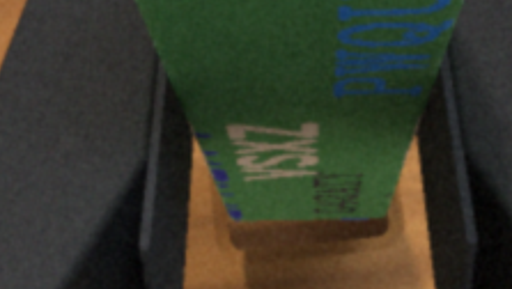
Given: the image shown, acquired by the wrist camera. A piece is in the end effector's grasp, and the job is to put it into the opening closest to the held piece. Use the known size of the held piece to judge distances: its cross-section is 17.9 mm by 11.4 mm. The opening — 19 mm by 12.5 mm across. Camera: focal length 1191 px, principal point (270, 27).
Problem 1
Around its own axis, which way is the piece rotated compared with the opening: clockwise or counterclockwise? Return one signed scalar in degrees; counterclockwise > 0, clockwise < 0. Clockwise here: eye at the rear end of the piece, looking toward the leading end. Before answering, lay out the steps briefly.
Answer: Across its leading end, its midline runs from (227, 171) to (385, 168)
Matched to the opening, that would run from (228, 178) to (385, 161)
So it's rolled about 5° clockwise
Answer: -5
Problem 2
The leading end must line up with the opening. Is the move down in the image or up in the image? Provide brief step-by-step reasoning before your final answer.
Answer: Leading end at (306, 169), opening at (305, 190)
Gap along the axis ≈ 7.3 mm
Pushed straight in, it lands at (305, 181)
Its miss has a component of 8.6 px up in the image
Scale that way ≈ 8.33 px/mm
Offset = 8.6 / 8.33 = 1.0 mm
Answer: Down
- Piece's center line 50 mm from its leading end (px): (302, 37)
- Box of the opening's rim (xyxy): [221, 130, 391, 251]
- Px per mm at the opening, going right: 8.4
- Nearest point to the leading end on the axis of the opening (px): (306, 179)
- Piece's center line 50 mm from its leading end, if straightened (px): (316, 38)
